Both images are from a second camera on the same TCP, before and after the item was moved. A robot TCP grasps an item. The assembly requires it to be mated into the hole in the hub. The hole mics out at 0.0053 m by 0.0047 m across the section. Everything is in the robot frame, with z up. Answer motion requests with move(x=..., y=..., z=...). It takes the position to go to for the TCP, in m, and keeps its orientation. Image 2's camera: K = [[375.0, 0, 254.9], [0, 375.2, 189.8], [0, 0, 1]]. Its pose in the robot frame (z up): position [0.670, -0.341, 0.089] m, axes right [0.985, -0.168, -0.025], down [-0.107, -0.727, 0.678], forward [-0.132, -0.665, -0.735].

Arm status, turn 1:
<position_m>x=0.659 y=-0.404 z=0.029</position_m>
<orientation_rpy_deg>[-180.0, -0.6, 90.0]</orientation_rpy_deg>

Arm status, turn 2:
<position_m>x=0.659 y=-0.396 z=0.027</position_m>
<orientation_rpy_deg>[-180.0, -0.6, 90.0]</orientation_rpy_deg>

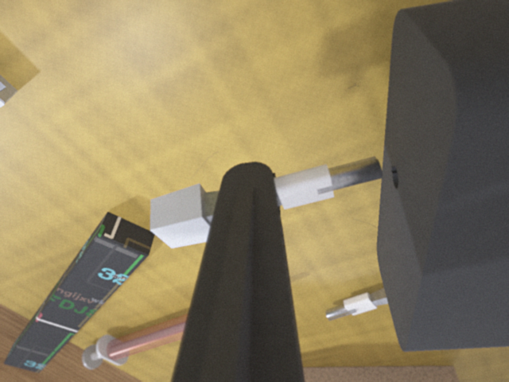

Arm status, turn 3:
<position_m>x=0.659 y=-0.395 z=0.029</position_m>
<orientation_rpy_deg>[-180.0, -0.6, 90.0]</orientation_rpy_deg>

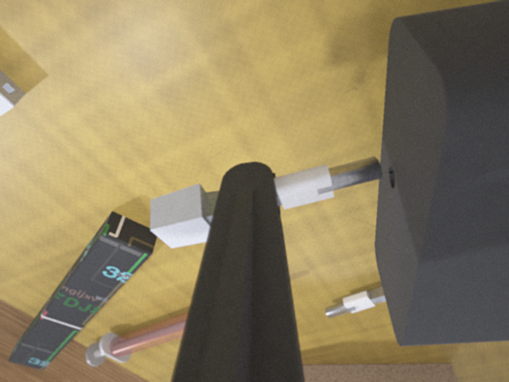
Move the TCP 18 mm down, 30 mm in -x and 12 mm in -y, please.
move(x=0.629, y=-0.407, z=0.011)

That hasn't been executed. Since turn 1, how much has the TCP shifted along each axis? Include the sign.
x=0.000 y=0.009 z=0.000
